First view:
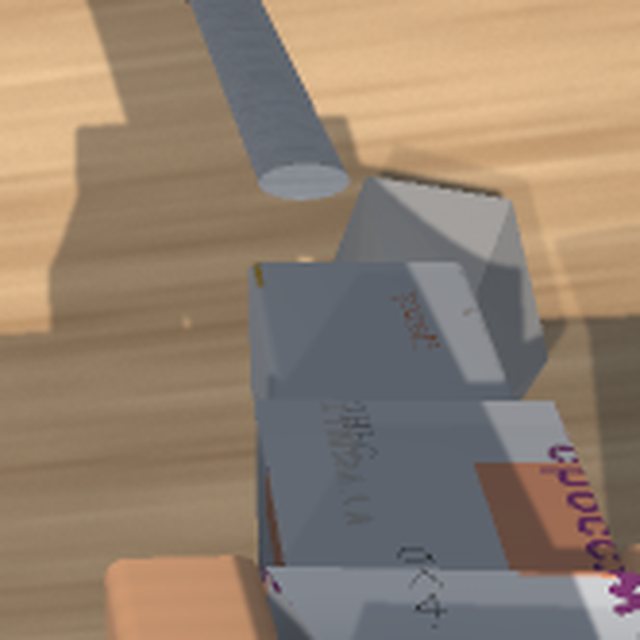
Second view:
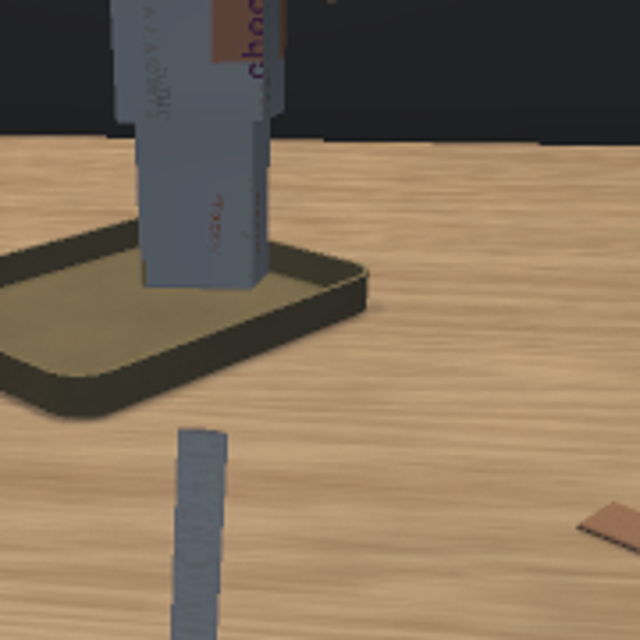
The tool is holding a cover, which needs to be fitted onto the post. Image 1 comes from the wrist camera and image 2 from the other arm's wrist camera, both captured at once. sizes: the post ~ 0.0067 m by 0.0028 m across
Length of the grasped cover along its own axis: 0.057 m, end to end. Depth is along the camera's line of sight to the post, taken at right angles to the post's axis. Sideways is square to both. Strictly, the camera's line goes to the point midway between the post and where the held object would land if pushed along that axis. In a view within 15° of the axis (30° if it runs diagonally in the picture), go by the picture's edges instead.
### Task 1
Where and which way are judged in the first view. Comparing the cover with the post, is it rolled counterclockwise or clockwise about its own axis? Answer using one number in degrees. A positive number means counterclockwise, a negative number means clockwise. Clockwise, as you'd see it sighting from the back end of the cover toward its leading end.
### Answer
0

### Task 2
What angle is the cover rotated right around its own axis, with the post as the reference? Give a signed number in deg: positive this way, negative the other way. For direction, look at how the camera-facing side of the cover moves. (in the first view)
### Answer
0
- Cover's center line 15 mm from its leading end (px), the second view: (203, 147)
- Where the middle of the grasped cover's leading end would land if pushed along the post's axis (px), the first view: (305, 209)
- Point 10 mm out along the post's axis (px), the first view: (328, 237)
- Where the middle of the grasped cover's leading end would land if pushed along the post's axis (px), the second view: (199, 435)
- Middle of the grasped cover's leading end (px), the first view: (355, 326)

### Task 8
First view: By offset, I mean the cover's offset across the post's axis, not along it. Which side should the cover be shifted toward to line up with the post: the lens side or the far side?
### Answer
the lens side

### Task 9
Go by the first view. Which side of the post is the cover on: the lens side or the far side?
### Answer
the far side
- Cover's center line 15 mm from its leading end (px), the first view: (393, 464)
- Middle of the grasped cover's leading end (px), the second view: (206, 280)
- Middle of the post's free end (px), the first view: (304, 181)

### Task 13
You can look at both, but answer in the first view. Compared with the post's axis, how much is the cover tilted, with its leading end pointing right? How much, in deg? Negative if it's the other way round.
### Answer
4

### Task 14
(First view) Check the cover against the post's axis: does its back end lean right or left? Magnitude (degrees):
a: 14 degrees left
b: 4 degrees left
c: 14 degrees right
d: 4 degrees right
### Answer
b

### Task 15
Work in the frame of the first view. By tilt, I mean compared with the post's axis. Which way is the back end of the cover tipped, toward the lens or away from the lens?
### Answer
Away from the lens

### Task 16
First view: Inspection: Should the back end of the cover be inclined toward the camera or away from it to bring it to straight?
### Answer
The back end should be inclined 4° toward the camera.
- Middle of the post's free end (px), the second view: (203, 431)
